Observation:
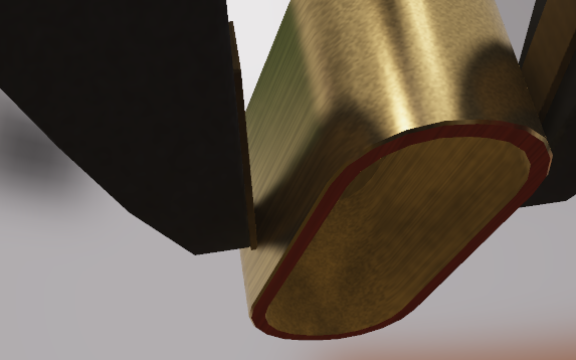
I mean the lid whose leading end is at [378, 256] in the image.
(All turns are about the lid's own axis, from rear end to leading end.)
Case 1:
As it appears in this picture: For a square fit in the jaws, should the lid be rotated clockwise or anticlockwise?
Anticlockwise
